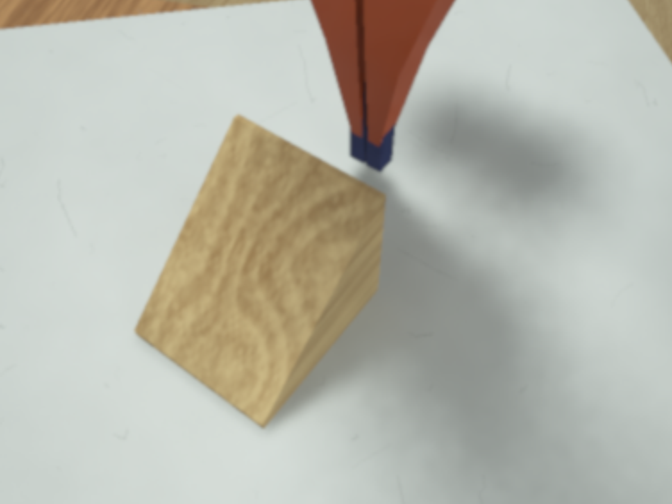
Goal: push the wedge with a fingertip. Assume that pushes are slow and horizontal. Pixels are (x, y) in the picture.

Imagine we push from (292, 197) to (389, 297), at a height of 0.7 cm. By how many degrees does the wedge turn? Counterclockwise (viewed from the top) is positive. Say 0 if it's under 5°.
-10
